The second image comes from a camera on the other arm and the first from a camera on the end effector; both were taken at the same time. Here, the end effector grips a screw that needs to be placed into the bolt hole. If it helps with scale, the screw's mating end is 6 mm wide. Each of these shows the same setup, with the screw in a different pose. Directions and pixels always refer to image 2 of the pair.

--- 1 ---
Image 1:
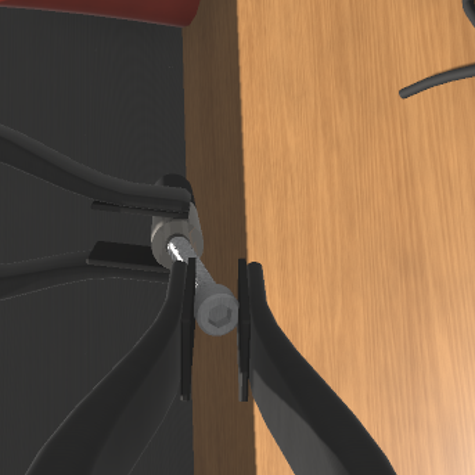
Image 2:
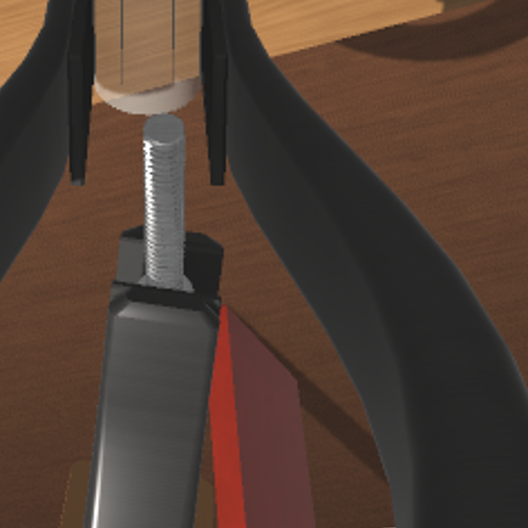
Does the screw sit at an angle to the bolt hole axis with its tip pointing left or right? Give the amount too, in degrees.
0°
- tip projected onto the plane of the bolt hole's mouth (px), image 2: (164, 82)

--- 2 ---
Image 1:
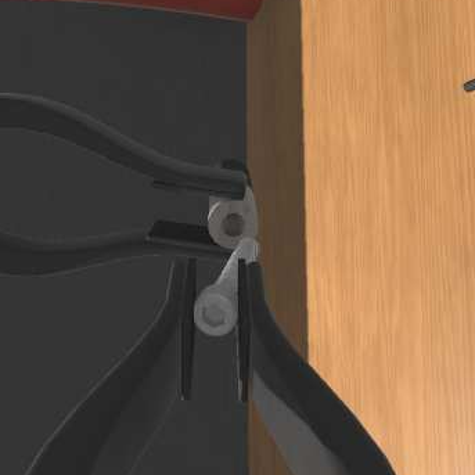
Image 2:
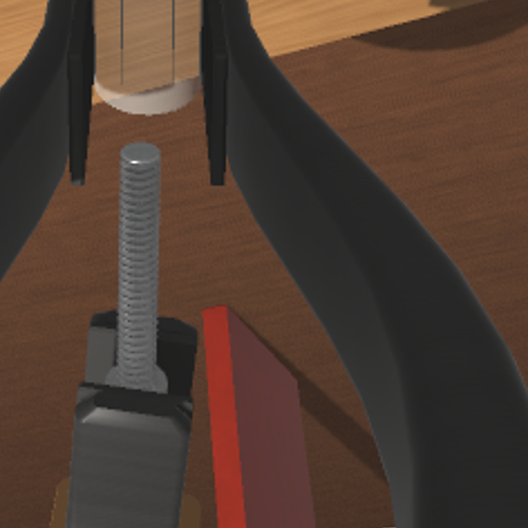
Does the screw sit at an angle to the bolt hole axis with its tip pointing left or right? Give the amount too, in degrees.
1° right
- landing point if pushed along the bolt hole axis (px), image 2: (140, 63)
